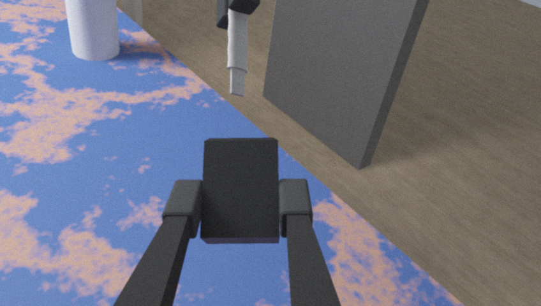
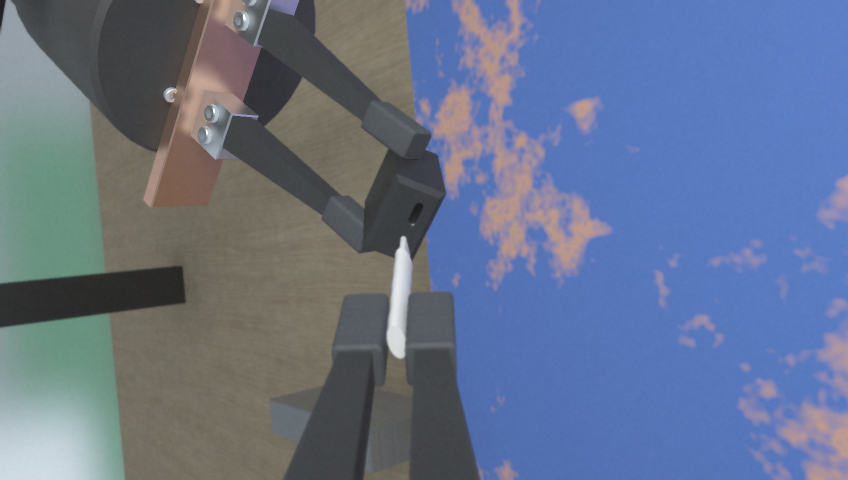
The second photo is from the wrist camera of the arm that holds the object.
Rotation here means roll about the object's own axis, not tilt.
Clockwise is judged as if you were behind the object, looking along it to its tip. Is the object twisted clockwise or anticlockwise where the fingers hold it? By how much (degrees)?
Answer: 9° anticlockwise
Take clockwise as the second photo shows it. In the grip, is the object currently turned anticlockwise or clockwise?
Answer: anticlockwise
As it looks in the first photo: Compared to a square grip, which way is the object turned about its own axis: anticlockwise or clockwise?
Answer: clockwise
